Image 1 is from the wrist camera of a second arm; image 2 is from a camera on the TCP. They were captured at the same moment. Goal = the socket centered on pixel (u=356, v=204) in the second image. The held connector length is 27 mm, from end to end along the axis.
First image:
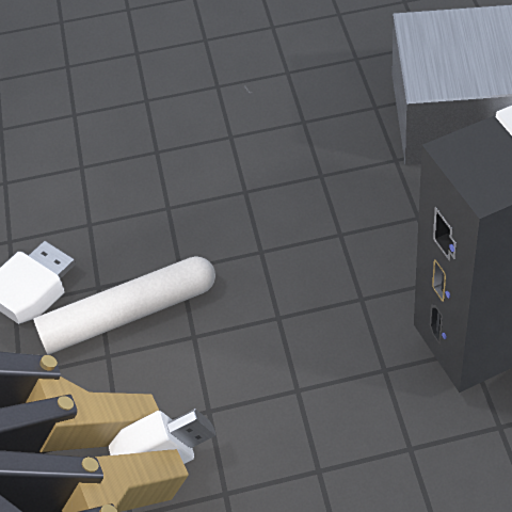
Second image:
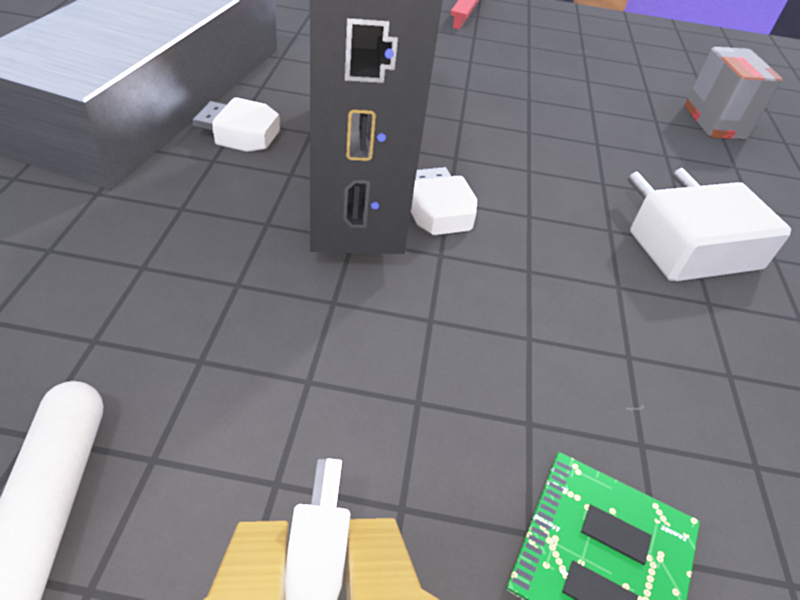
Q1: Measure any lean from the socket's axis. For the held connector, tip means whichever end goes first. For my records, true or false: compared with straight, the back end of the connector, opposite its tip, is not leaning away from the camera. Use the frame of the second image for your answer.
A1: False
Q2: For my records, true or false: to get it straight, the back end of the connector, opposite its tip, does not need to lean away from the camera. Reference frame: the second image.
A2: True
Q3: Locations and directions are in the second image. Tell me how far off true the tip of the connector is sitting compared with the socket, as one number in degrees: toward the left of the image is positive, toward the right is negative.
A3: -8°
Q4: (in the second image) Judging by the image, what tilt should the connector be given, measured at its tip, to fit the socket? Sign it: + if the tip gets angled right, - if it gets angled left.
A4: -8°
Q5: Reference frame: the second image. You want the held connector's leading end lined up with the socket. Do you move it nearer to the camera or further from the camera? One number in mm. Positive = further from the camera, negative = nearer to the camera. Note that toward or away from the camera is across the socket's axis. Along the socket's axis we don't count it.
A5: -7.8
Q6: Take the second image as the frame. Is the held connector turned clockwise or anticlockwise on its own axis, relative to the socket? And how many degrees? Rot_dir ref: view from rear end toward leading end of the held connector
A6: 0°
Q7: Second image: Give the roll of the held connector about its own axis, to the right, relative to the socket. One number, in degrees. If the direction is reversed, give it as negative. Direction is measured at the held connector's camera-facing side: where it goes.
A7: 0
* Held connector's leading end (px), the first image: (204, 420)
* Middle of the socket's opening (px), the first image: (435, 322)
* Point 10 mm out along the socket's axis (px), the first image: (406, 336)
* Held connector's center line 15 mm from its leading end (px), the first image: (159, 443)
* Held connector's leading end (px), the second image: (329, 464)
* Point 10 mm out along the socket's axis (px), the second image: (357, 228)
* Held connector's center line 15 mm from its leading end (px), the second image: (318, 545)
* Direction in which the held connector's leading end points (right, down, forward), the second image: [0.09, -0.90, 0.43]
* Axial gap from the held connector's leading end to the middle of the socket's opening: 73.1 mm
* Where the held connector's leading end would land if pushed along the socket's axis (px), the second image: (330, 226)
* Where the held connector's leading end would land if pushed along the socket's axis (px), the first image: (423, 321)
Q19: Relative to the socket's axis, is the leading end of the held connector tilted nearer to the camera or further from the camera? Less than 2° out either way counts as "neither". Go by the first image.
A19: Nearer
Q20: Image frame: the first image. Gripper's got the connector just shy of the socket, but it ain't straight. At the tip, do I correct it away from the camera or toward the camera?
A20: Away
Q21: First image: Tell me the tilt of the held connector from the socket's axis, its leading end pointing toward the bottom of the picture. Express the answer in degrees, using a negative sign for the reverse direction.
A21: -3
